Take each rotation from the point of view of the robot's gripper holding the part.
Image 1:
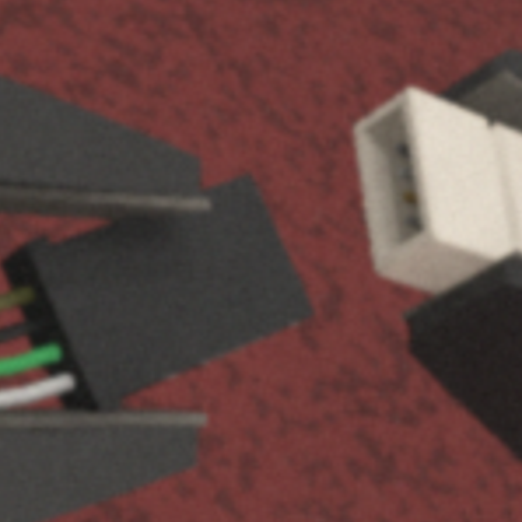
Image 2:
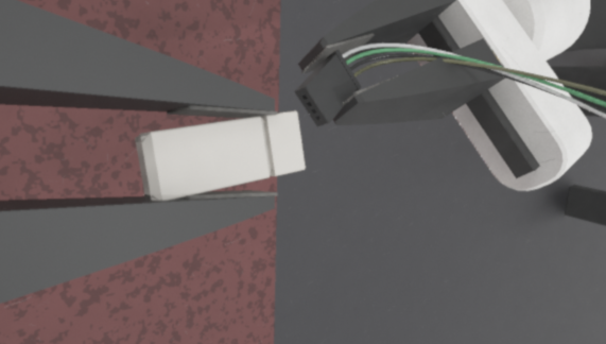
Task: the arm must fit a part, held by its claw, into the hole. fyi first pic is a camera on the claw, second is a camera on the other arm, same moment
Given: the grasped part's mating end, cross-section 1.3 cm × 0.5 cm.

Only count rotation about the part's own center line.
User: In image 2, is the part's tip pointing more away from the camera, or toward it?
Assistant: Toward
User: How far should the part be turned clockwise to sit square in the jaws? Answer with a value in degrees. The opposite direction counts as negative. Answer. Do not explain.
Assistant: 16
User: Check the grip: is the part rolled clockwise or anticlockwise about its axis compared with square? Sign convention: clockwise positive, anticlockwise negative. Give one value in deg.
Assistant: -16
